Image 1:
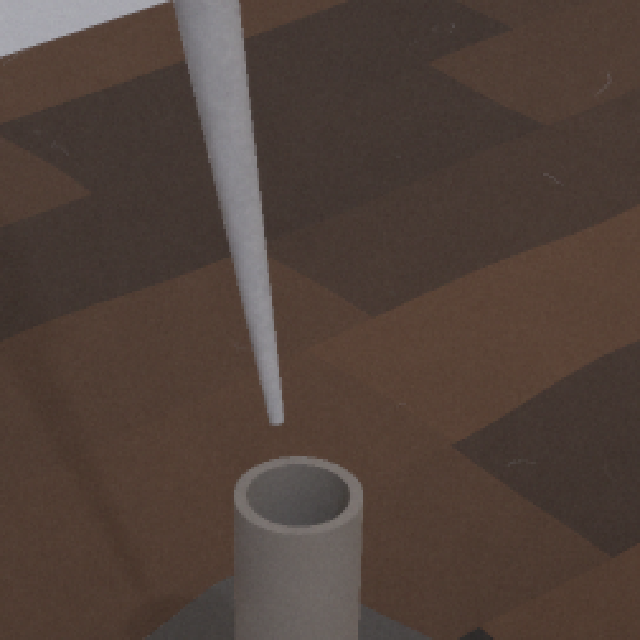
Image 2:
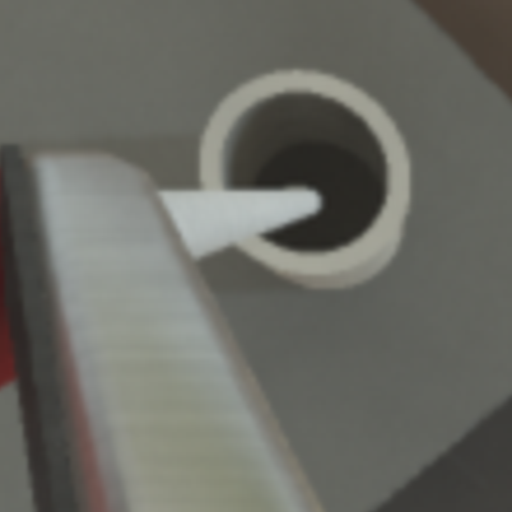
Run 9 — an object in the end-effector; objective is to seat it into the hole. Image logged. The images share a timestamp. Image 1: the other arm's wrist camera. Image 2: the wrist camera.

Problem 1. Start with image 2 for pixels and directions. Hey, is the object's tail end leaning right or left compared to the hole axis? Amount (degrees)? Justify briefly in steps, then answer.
Lower end at [307, 201]
10 mm back along its center line: [249, 212]
If it were straight, that would be at [303, 193]
The difference has a component of 56.4 px left
At about 19.1 px/mm, that's 56.4 / 19.1 = 3.0 mm
Its tail end leans asin(3.0 / 10) = 17° that way, so its lower end points right
Answer: left, 17°
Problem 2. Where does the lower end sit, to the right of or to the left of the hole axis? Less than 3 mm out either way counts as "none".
none
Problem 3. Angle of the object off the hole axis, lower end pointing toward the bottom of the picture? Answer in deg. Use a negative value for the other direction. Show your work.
Lower end at [307, 201]
10 mm back along its center line: [249, 212]
If it were straight, that would be at [303, 193]
The difference has a component of 17.5 px toward the bottom of the picture
At about 18.72 px/mm, that's 17.5 / 18.72 = 0.9 mm
Its tail end leans asin(0.9 / 10) = 5° that way, so its lower end points toward the top of the picture
Answer: -5
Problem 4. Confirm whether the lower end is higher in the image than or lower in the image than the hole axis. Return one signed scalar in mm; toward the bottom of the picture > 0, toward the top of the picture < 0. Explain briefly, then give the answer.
Lower end at [307, 201], hole at [303, 171]
Gap along the axis ≈ 8.7 mm
Pushed straight in, it lands at [310, 207]
Its miss has a component of 36.4 px toward the bottom of the picture
Scale that way ≈ 16.97 px/mm
Offset = 36.4 / 16.97 = 2.1 mm
Answer: +2.1
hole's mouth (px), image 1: [298, 494]
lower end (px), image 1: [277, 422]
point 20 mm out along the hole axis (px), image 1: [301, 310]
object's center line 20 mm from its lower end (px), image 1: [240, 206]
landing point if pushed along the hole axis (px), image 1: [276, 499]
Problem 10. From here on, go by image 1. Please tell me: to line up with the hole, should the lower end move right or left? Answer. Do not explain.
right
